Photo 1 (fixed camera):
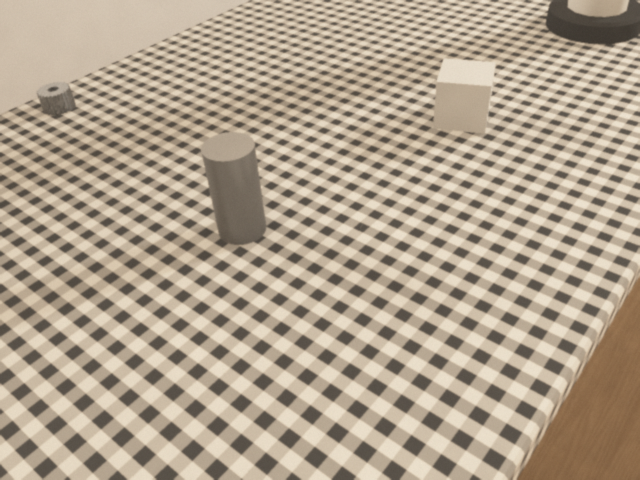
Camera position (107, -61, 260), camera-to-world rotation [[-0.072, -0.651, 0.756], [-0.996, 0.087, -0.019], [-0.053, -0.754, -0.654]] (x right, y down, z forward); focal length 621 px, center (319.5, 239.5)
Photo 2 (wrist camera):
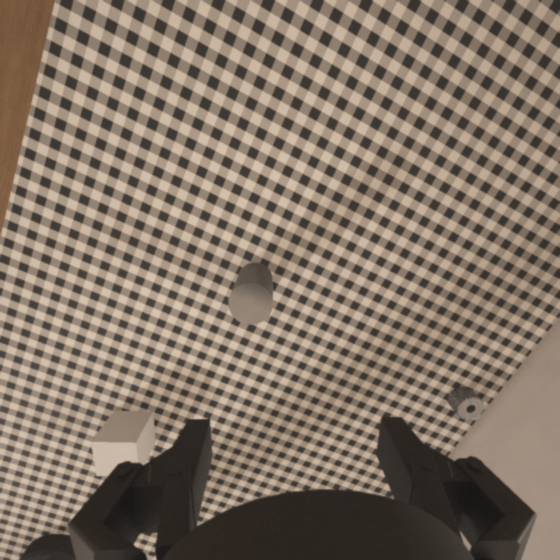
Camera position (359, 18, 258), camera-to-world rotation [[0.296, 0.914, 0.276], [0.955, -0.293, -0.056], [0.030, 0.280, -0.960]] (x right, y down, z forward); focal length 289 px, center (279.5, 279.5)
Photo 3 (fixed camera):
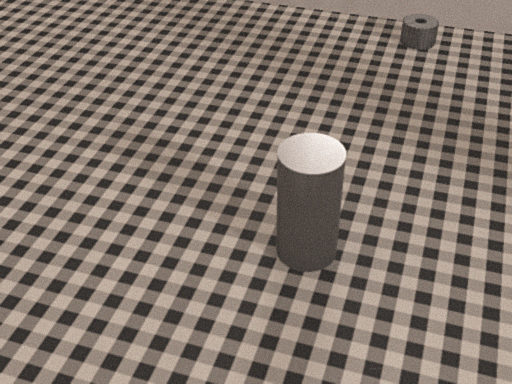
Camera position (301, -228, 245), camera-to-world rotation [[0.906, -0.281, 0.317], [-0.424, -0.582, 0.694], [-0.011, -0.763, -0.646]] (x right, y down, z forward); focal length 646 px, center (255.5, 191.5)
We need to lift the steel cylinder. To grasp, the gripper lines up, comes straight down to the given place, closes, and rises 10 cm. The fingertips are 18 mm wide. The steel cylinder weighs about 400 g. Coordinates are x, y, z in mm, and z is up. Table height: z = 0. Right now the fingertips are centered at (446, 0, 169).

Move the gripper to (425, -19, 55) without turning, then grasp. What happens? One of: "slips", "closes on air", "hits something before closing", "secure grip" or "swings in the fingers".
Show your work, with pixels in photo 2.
Open fingertips: (207, 299) and (294, 300)
Their height above the table: 55 mm
Way in: clear.
The fingers overlap it by 9 mm from their tips.
Width at the pads: 31 mm
Once gripped, the pads press on it head-on.
Weight: about 400 g
Center of mass: (253, 290), 0 mm horizontally from the middle of where it's gripped
The pads can hold that.
Answer: secure grip

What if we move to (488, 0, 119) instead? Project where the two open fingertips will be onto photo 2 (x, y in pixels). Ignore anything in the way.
(254, 424) and (362, 423)

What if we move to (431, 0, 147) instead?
(208, 371) and (353, 371)

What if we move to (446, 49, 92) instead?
(309, 319) and (410, 319)

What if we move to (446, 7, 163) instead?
(231, 421) and (390, 419)
